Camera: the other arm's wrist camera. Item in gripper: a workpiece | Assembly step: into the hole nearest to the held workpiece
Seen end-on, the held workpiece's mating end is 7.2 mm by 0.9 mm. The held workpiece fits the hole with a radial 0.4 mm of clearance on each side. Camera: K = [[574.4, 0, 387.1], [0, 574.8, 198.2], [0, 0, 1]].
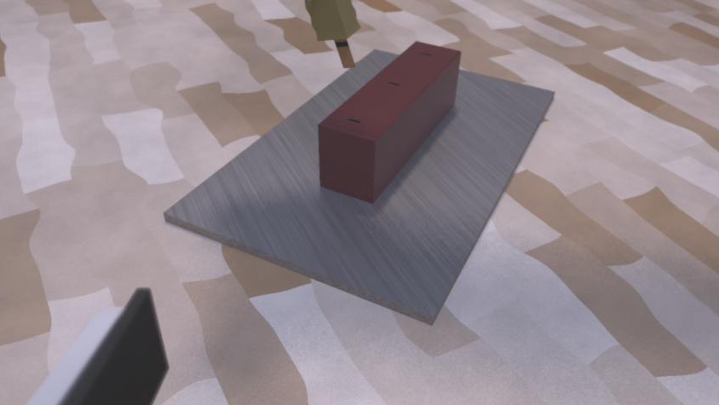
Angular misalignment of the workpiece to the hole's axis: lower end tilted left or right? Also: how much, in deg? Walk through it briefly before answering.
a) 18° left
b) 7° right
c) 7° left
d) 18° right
Lower end at (350, 67)
30 mm back along its center line: (329, 4)
If it were straight, that would be at (350, 2)
The difference has a component of 21.7 px left
At about 2.31 px/mm, that's 21.7 / 2.31 = 9.4 mm
Its top leans asin(9.4 / 30) = 18° that way, so its lower end points right
So: d

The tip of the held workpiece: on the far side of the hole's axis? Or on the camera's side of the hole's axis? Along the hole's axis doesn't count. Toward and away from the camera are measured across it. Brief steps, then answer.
Lower end at (350, 67), hole at (353, 120)
Gap along the axis ≈ 28.9 mm
Pushed straight in, it lands at (349, 122)
Its miss has a component of 1.9 px towards the camera
Scale that way ≈ 1.01 px/mm
Offset = 1.9 / 1.01 = 1.9 mm
So: Camera's side

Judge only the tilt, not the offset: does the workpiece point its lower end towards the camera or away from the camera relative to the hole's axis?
Towards

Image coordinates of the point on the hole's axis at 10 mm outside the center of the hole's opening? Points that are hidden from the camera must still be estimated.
(354, 102)

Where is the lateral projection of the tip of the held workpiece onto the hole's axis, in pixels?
(354, 65)
